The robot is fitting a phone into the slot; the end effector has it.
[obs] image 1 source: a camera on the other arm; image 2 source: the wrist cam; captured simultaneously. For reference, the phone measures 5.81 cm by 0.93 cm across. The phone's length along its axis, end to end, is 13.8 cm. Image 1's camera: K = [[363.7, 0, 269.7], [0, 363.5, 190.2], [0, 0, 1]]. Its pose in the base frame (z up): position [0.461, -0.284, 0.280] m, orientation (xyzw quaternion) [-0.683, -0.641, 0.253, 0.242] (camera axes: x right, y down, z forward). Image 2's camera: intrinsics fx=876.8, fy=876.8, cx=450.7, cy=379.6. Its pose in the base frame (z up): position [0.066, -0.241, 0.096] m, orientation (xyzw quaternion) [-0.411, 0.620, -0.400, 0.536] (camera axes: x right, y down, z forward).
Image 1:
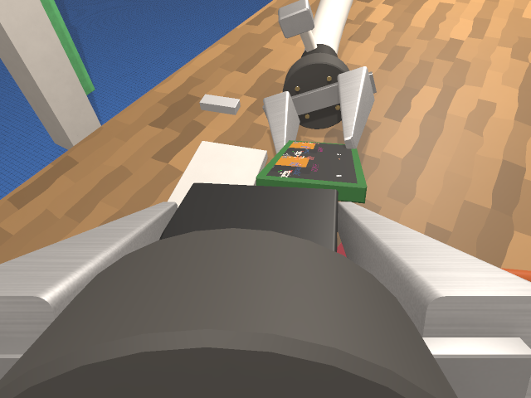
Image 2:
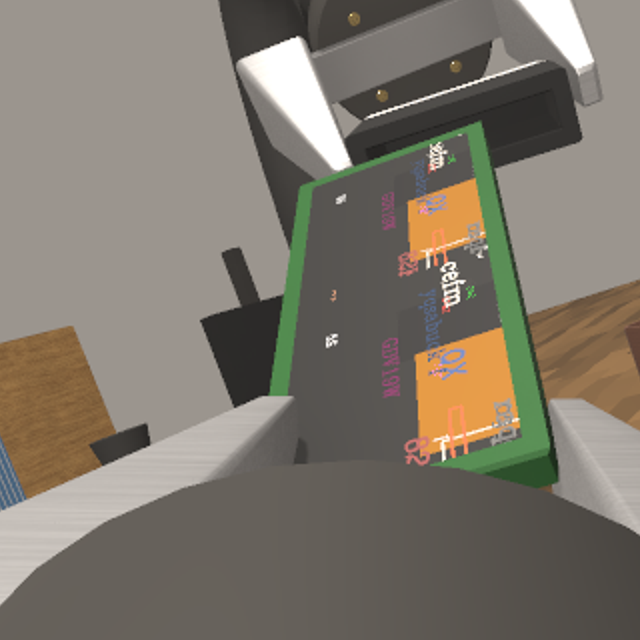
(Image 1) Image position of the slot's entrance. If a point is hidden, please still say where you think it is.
(264, 205)
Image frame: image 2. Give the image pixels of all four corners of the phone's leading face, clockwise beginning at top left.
(303, 186), (478, 123), (486, 145), (314, 207)
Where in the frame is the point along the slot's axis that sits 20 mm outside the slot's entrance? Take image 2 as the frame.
(462, 148)
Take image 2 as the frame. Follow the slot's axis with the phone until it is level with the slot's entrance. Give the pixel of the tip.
(398, 158)
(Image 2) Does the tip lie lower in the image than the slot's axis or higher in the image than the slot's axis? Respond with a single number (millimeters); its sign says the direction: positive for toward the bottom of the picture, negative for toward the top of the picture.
6.1
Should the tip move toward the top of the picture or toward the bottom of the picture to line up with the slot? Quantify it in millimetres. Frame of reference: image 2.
up, 6.1 mm
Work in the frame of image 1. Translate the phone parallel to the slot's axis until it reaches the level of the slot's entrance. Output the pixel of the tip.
(307, 207)
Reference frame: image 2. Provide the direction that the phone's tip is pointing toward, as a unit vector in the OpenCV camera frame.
[-0.06, -0.64, 0.77]
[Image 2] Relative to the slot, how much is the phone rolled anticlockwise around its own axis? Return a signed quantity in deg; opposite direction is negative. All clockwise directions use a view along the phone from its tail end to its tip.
2
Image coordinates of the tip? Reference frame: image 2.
(394, 166)
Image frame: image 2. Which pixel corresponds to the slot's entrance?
(463, 139)
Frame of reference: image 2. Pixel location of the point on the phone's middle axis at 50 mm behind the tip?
(396, 254)
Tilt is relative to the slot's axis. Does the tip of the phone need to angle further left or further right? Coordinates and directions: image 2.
Further right
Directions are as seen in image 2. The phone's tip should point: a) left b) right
b
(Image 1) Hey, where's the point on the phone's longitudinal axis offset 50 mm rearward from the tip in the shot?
(315, 169)
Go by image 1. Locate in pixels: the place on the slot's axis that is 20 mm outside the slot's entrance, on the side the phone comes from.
(270, 183)
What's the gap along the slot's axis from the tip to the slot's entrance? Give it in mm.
15.0 mm
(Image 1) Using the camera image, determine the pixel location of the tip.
(309, 190)
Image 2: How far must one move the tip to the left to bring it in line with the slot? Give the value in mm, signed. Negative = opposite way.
-20.6
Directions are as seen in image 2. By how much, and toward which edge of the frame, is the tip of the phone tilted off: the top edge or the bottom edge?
17° toward the top edge
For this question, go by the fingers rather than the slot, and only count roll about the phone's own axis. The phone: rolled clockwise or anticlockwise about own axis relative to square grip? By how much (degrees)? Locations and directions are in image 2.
anticlockwise, 20°
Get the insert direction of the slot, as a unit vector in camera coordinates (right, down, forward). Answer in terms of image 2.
[0.02, -0.38, 0.92]
